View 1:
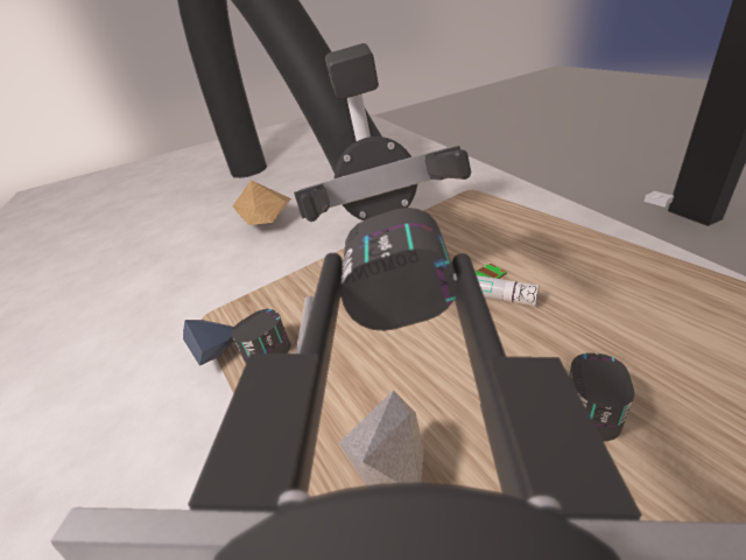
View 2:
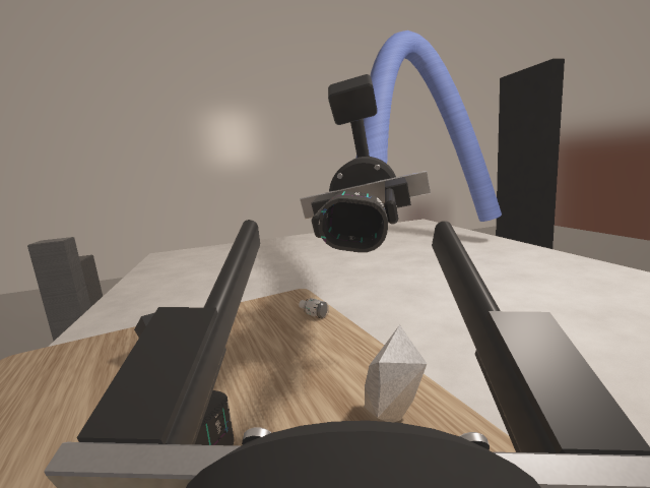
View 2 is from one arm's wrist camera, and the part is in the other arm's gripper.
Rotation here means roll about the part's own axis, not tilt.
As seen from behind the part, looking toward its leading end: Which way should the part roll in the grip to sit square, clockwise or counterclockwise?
clockwise
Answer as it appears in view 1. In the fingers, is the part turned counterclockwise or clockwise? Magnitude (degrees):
19° counterclockwise
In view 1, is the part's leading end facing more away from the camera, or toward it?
away
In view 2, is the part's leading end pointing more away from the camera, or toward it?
toward
